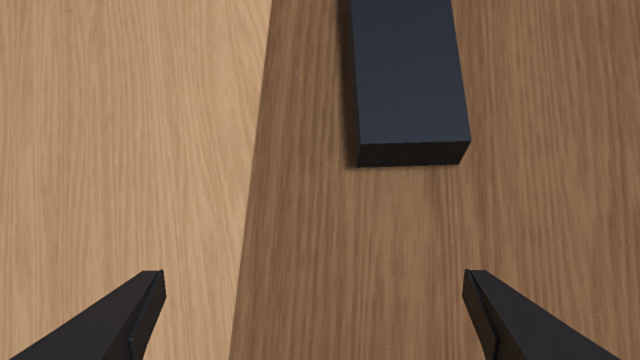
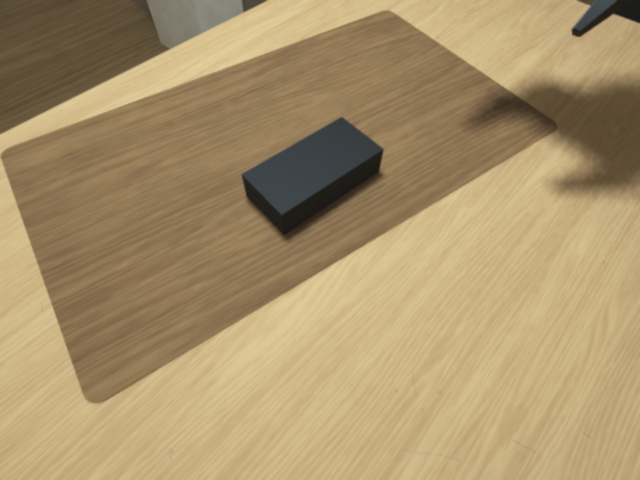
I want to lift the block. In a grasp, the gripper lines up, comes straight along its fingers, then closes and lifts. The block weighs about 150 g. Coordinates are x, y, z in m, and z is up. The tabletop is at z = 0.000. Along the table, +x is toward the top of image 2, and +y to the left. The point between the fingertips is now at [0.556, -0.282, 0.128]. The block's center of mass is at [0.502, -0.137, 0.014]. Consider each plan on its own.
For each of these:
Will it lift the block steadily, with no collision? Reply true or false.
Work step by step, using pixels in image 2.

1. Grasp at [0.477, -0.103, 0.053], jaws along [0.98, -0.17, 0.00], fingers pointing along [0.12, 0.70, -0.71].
Open fingertips: [254, 202] and [281, 124]
Their height above the table: 0.053 m
Way in: clear.
Between the pads: nothing. They close 0.031 m to the side of it.
Answer: false

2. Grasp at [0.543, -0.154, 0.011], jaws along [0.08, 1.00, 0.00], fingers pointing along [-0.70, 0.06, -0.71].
Open fingertips: [289, 139] and [376, 145]
Their height above the table: 0.011 m
Way in: clear.
The fingers overlap it by 0.023 m from their tips.
They meet a corner or a slope.
That's too steep for friction to hold.
Answer: false

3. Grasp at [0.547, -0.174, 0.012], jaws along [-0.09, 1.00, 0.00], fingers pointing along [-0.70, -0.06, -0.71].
Open fingertips: [311, 141] and [397, 137]
Their height above the table: 0.012 m
Way in: clear.
The fingers overlap it by 0.020 m from their tips.
They meet a corner or a slope.
That's too steep for friction to hold.
Answer: false
